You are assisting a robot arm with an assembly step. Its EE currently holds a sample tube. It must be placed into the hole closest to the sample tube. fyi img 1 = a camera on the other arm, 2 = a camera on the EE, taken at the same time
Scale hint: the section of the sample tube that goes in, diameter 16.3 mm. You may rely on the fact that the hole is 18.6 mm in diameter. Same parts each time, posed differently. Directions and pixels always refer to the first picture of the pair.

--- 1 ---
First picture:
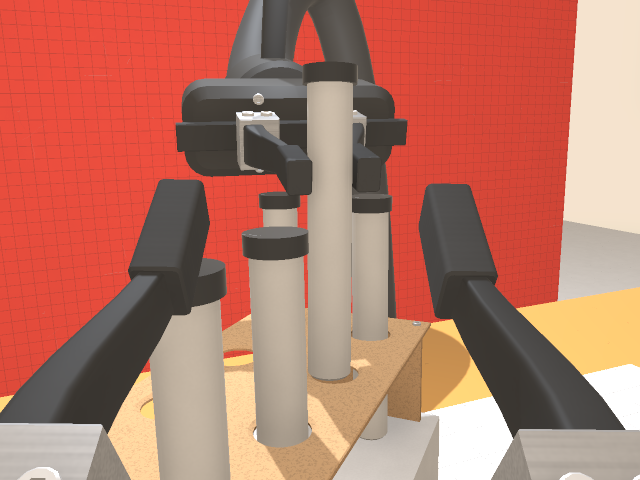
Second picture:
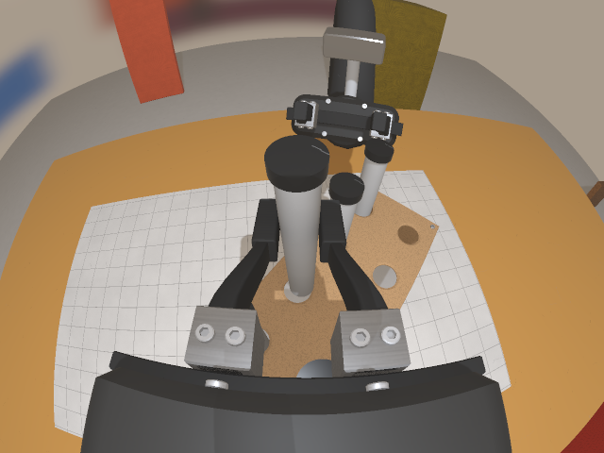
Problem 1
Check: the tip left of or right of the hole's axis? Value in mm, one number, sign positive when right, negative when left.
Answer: -2
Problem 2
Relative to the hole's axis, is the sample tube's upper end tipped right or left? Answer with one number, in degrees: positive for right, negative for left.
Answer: 1
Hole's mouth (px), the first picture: (334, 371)

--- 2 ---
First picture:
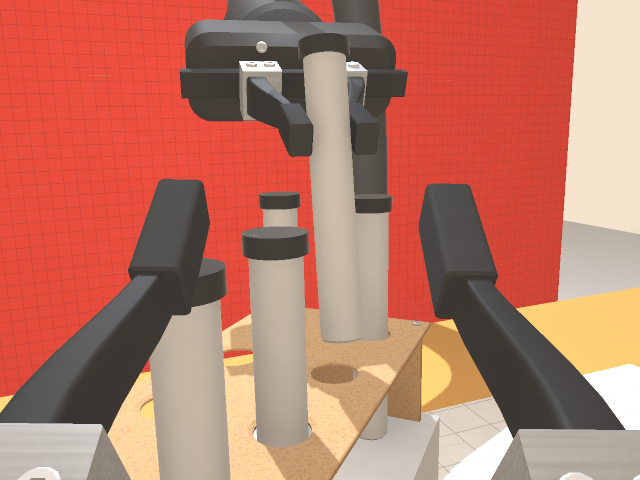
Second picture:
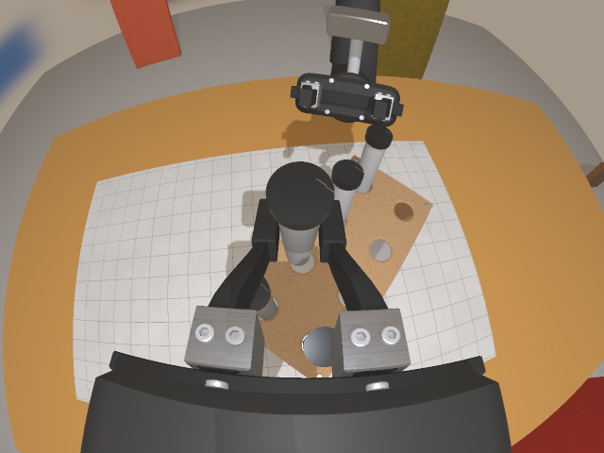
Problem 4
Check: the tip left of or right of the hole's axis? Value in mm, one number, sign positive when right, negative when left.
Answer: 3
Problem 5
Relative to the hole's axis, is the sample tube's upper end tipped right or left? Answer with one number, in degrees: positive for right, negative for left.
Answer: -3
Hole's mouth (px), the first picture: (334, 371)

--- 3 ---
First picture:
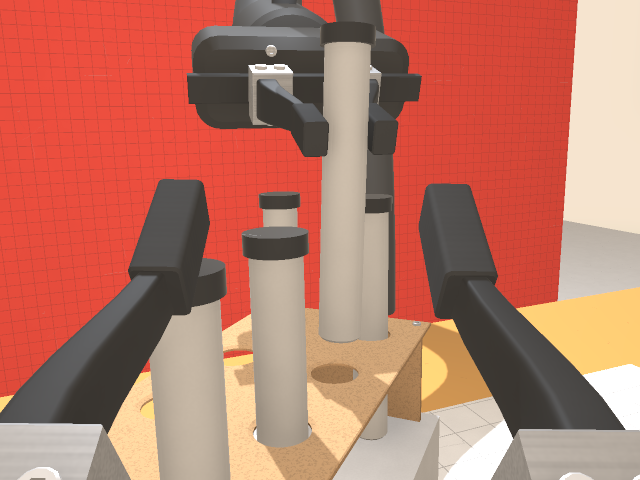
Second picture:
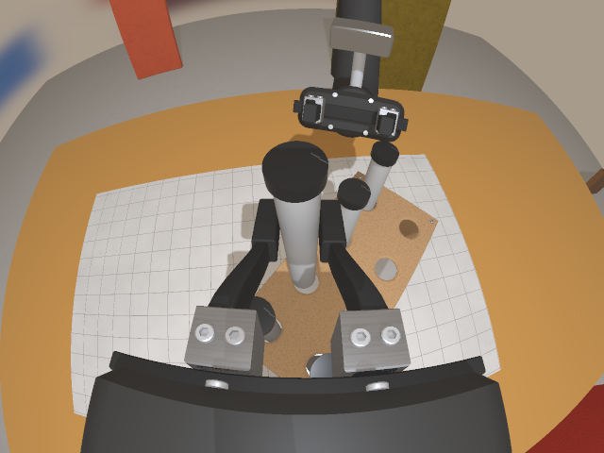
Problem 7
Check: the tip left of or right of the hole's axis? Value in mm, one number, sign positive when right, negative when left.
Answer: 2
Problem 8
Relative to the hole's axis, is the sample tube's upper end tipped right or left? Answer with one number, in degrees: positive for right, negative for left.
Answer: 2
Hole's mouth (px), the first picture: (334, 371)

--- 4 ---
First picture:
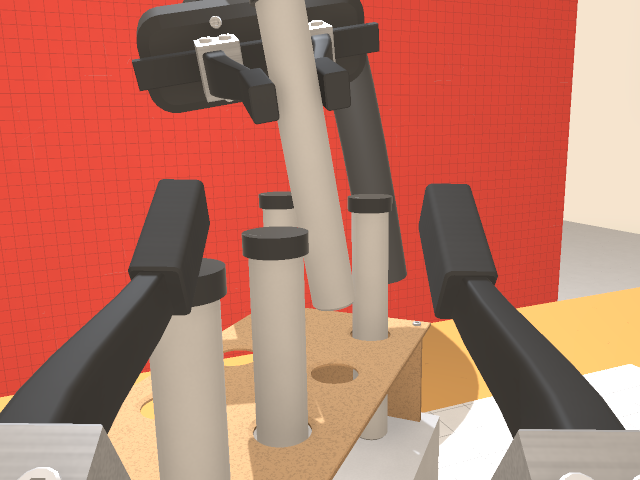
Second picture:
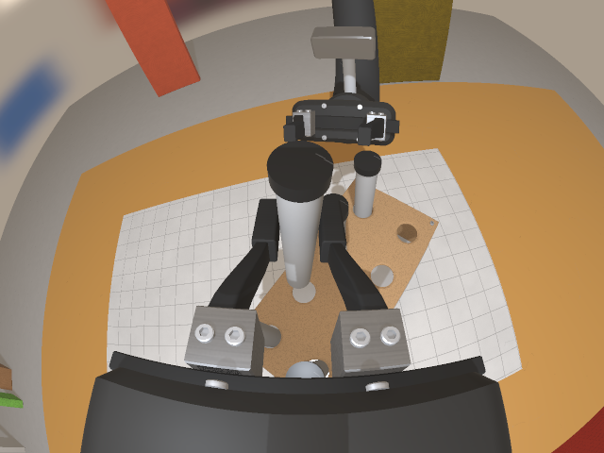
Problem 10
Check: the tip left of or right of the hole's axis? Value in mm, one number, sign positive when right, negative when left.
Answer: 0
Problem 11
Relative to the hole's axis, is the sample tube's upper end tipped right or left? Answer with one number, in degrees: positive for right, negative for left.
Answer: -9
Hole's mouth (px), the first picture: (334, 371)
